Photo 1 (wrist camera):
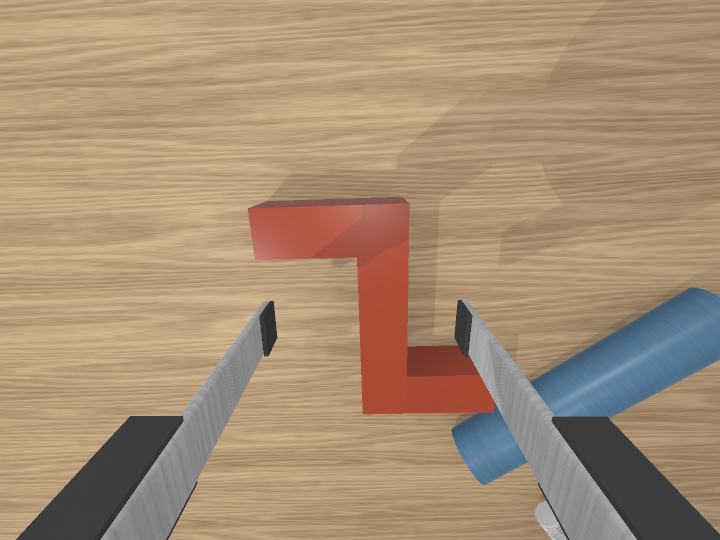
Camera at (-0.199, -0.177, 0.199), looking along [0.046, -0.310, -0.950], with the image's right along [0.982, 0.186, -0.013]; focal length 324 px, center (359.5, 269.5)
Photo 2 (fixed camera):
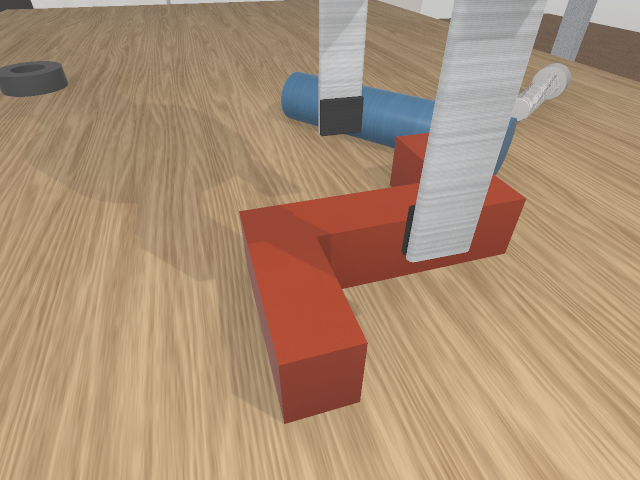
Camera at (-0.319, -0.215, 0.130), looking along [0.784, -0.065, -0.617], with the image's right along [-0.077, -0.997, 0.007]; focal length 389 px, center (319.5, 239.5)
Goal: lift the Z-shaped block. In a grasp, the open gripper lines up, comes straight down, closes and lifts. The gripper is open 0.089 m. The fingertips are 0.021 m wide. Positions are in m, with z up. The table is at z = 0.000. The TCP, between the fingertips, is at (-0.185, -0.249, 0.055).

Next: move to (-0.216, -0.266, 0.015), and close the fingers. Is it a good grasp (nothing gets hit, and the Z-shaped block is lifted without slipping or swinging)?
No.

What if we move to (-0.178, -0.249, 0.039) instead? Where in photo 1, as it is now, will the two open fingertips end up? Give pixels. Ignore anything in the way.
(296, 309) and (460, 309)

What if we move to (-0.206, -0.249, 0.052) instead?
(235, 310) and (413, 309)

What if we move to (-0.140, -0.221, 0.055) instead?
(375, 284) and (563, 283)

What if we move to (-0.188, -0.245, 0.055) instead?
(270, 311) and (451, 311)

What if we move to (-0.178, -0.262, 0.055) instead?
(286, 345) and (460, 345)

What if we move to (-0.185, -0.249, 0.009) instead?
(295, 286) and (436, 286)

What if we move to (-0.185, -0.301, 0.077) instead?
(252, 436) and (437, 437)

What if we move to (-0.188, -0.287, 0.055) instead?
(262, 381) and (430, 381)
